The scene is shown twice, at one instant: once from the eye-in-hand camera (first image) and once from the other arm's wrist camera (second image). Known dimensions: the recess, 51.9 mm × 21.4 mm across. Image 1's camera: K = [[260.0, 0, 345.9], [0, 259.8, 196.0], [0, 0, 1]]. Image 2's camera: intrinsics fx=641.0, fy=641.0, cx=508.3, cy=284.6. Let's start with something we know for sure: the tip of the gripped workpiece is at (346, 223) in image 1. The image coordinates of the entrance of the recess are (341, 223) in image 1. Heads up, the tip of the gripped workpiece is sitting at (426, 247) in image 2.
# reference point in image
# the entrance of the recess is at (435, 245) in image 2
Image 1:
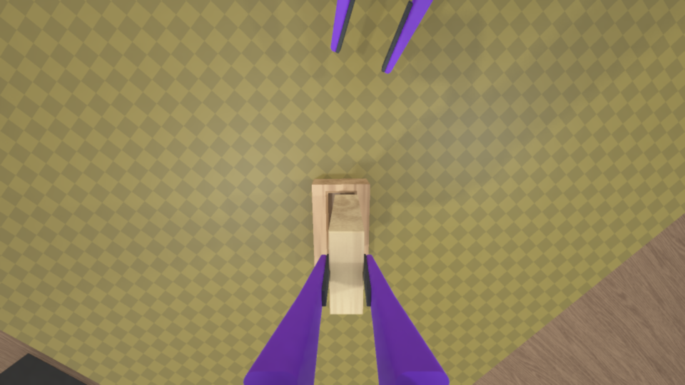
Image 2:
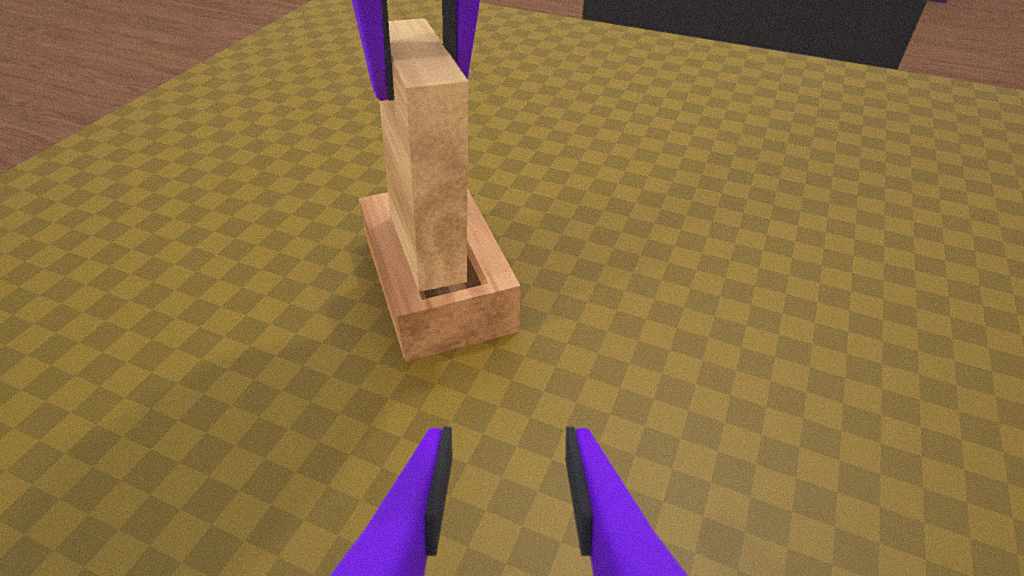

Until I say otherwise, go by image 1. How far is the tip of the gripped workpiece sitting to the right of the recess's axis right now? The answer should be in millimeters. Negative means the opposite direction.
4

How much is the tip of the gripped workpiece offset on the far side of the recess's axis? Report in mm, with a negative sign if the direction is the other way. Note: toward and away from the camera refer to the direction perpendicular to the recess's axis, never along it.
0

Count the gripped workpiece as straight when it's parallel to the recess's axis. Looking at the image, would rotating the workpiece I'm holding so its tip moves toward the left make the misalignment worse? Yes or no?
No

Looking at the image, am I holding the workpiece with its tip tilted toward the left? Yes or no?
No
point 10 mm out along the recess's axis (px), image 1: (342, 228)
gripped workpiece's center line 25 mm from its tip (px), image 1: (346, 234)
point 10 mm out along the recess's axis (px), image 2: (433, 225)
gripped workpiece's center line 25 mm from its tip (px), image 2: (423, 194)
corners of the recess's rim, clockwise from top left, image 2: (394, 213), (443, 202), (481, 281), (425, 294)
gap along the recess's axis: 1 mm
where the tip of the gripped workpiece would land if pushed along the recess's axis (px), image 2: (426, 248)
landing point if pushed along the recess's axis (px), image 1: (346, 222)

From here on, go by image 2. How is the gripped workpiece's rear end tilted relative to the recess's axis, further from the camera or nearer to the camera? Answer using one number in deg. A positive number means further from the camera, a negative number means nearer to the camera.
1
